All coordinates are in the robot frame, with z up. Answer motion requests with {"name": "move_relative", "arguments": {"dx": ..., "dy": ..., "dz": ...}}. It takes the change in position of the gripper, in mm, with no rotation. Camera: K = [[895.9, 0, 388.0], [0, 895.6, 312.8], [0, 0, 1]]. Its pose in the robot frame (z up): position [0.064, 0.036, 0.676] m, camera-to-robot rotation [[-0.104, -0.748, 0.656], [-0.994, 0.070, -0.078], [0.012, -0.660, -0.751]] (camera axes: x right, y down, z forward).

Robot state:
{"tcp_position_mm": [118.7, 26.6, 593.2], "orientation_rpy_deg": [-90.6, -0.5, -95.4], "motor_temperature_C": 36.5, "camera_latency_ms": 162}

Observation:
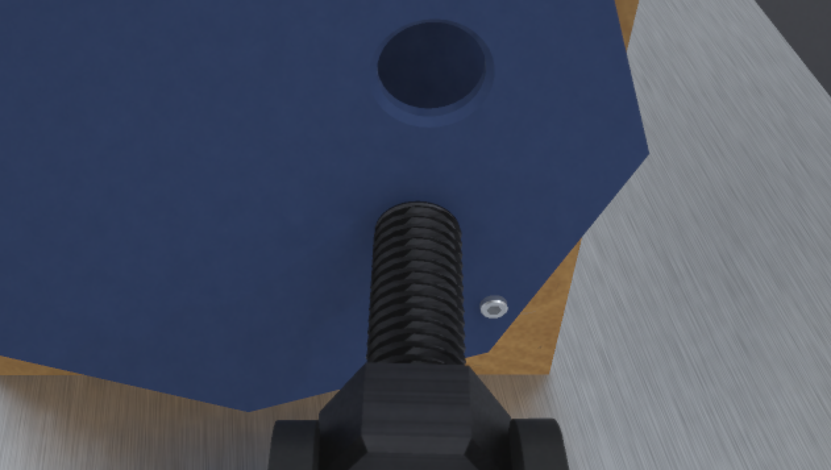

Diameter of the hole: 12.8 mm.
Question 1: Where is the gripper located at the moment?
[118.7, 26.6, 593.2]
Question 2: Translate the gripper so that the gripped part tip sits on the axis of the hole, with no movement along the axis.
{"name": "move_relative", "arguments": {"dx": -0.1, "dy": -0.9, "dz": 23.2}}
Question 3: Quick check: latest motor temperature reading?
36.5 C
